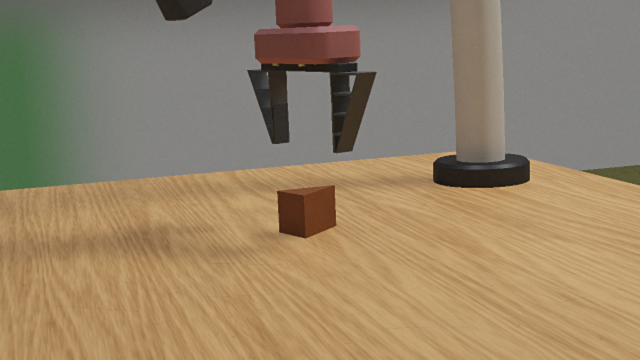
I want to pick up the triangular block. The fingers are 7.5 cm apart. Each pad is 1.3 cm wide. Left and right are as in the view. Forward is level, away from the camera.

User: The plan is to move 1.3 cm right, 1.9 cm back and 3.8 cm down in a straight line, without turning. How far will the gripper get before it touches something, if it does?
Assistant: About 3.8 cm
